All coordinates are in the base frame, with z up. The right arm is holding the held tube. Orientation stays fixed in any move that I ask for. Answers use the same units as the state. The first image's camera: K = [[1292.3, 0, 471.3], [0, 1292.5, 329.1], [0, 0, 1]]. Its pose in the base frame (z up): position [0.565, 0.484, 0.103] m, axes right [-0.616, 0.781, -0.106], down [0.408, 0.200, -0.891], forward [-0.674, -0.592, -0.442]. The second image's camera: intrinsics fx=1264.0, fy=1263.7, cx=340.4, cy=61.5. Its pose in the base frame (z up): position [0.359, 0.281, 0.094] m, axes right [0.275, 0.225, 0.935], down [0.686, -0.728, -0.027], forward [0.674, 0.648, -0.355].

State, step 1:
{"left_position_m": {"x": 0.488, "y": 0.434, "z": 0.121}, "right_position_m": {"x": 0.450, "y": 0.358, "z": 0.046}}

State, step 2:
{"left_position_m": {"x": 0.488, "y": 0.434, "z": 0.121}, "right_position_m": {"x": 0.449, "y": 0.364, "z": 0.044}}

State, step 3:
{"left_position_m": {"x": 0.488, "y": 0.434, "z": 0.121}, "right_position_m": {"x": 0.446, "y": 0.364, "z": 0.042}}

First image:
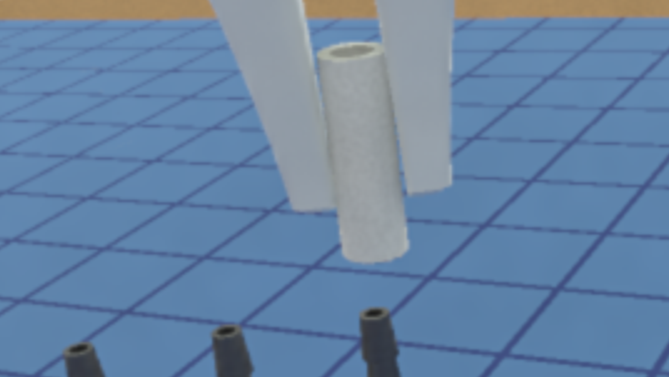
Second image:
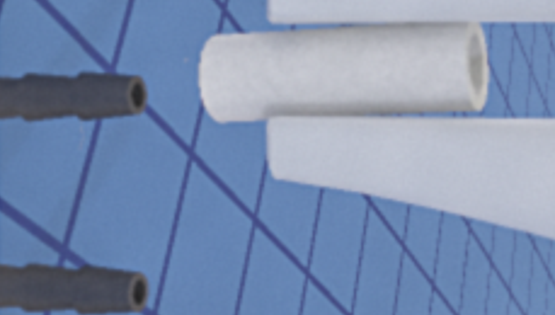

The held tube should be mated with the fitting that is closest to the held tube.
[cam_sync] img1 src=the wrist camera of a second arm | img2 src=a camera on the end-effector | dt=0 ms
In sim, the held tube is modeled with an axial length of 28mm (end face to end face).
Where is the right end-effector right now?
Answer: {"x": 0.446, "y": 0.364, "z": 0.042}
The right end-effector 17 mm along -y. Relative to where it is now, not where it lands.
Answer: {"x": 0.000, "y": -0.017, "z": 0.000}
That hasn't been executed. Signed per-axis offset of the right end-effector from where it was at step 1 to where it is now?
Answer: {"x": -0.004, "y": 0.006, "z": -0.004}
